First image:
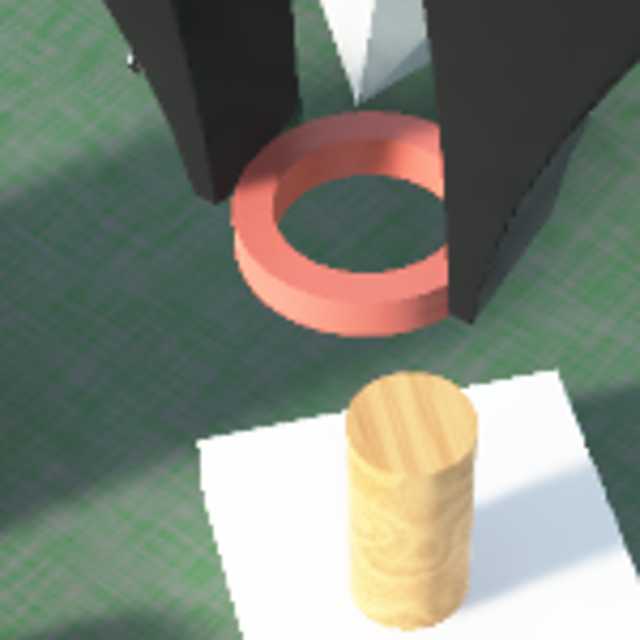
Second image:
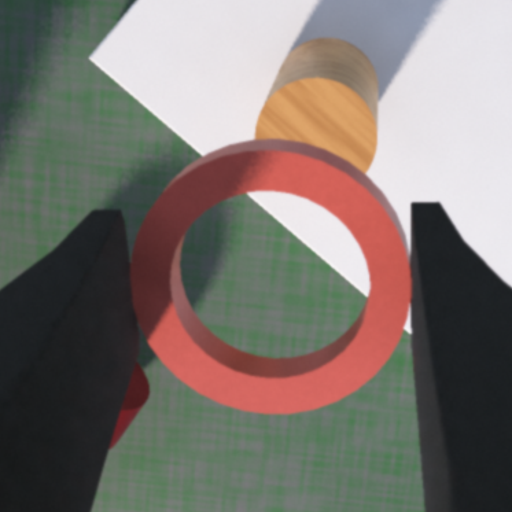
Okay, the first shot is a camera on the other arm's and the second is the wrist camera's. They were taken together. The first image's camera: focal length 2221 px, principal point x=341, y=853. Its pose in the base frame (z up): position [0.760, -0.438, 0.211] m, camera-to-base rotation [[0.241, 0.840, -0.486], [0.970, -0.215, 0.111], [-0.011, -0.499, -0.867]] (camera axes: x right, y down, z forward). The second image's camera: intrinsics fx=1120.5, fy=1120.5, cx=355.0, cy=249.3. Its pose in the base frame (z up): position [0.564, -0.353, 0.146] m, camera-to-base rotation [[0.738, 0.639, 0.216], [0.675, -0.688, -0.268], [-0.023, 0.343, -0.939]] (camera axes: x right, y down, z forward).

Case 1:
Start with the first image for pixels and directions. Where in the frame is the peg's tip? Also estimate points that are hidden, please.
x=411, y=423

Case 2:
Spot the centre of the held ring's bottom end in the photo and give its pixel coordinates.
x=368, y=240

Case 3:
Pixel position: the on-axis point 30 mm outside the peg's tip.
x=416, y=245

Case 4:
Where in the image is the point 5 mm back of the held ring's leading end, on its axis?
x=368, y=205

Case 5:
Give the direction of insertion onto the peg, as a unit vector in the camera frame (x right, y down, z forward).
[0.01, 0.50, 0.87]

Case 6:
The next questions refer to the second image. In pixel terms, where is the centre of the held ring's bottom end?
x=275, y=270

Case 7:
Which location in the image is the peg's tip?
x=316, y=138

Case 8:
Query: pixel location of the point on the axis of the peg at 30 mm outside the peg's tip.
x=300, y=206

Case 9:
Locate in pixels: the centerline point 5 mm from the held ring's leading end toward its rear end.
x=270, y=287

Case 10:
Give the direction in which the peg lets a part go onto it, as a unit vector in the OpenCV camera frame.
[0.02, -0.34, 0.94]

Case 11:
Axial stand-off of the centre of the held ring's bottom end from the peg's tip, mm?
34.3 mm

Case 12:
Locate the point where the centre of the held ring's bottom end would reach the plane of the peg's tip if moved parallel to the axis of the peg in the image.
x=297, y=180

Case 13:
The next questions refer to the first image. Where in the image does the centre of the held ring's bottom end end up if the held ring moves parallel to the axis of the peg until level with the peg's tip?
x=368, y=445

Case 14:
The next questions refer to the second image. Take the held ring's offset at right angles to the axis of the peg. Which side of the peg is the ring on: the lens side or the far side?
the far side

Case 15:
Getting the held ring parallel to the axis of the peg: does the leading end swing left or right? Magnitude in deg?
Left, 1 deg
